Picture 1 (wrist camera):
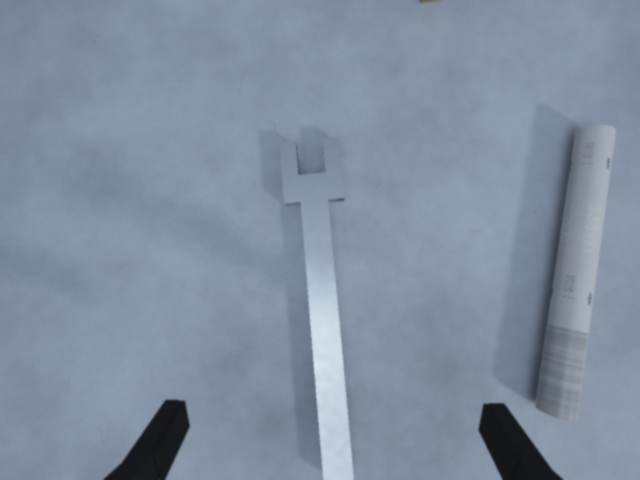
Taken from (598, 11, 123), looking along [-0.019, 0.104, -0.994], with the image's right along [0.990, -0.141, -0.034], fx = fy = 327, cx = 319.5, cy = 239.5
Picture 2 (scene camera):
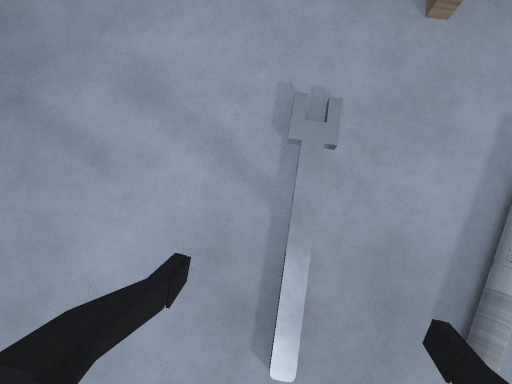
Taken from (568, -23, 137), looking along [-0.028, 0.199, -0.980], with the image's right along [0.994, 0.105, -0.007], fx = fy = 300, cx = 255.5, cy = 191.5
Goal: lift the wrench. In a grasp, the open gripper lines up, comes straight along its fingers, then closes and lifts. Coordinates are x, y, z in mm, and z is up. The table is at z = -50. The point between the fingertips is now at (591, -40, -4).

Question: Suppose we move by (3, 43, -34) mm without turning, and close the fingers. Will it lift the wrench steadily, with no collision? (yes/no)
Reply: no

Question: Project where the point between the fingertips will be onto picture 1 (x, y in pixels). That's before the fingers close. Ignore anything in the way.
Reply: (324, 292)

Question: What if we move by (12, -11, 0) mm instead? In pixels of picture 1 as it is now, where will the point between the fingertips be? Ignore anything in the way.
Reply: (367, 441)

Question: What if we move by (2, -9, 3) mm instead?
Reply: (341, 442)
